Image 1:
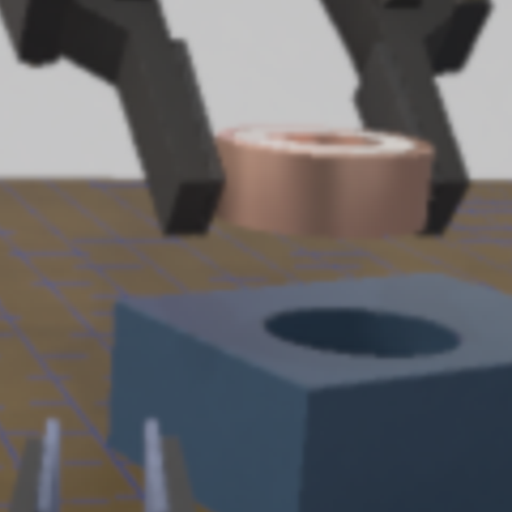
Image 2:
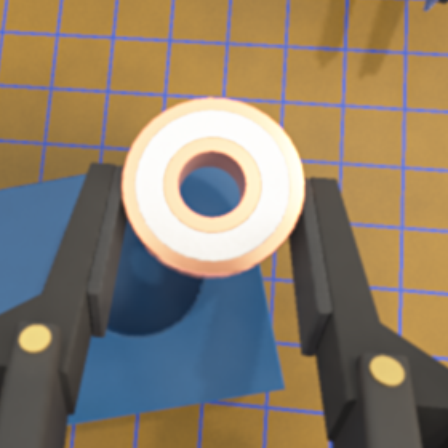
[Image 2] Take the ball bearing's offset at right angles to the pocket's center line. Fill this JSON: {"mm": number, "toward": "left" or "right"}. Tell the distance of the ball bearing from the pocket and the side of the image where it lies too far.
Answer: {"mm": 18, "toward": "right"}

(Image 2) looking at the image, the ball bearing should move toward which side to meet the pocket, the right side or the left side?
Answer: the left side

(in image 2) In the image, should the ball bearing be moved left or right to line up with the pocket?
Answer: Left

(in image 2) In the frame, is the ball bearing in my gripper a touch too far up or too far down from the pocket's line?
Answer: up

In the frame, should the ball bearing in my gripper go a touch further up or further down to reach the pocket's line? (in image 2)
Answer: down

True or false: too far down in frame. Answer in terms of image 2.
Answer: False
